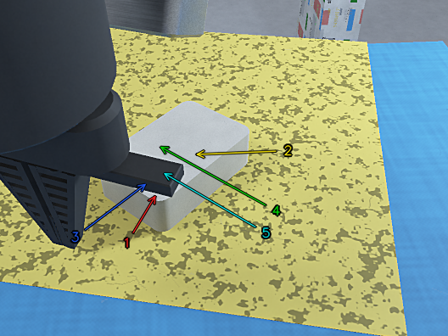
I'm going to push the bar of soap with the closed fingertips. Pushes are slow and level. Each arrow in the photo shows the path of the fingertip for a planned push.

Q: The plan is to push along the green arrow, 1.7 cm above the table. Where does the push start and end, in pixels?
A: From (265, 205) to (161, 147)

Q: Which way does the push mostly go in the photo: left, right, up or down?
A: left

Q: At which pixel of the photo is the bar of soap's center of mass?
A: (176, 160)

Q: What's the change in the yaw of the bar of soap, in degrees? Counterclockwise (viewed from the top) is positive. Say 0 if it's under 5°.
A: 0
